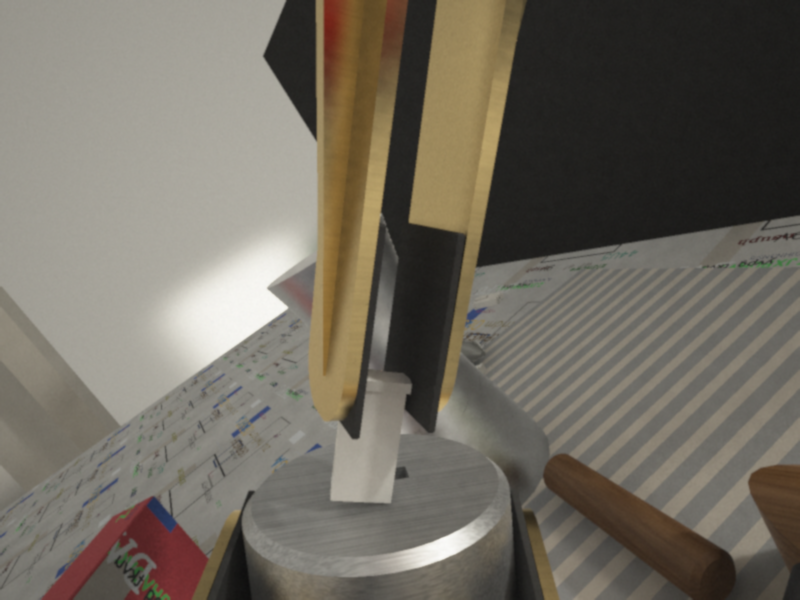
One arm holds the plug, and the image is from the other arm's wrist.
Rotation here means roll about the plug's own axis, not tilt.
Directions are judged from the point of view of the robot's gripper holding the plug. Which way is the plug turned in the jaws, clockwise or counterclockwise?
clockwise
